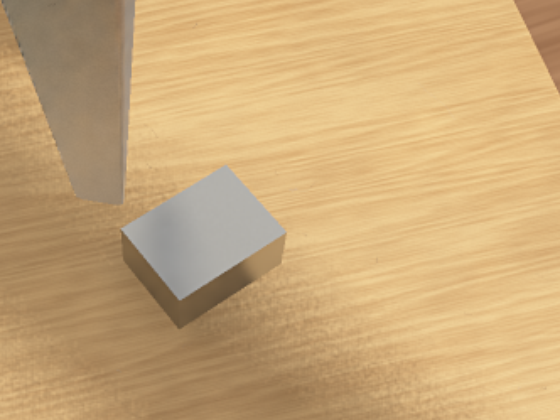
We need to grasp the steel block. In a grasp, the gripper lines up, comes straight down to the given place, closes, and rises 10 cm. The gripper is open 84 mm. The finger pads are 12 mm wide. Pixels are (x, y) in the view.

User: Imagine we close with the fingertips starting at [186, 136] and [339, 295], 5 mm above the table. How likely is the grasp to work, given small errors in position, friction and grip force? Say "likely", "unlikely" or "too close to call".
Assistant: too close to call
